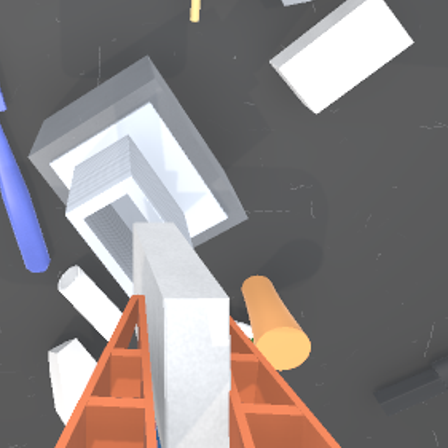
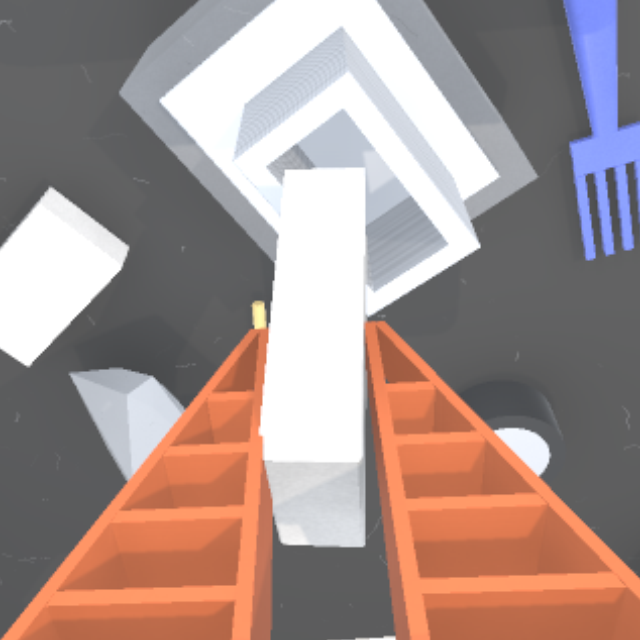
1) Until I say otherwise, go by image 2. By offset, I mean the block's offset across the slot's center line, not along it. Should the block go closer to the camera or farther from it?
Farther
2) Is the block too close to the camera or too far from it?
Too close
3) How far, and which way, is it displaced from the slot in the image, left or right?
6 mm left
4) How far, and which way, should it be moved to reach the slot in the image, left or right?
6 mm right
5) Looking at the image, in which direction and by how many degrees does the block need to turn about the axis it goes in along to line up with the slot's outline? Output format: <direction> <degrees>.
counterclockwise 34
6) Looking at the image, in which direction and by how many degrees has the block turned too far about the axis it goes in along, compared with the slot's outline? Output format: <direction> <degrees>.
clockwise 34
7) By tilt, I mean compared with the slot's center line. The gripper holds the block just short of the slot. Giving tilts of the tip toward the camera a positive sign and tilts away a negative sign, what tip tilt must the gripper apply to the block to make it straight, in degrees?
-20°
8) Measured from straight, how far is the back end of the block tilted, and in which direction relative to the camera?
20°, away from the camera
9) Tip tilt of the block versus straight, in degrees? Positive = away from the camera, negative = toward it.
-20°
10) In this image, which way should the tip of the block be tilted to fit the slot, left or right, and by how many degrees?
Left, 5 degrees
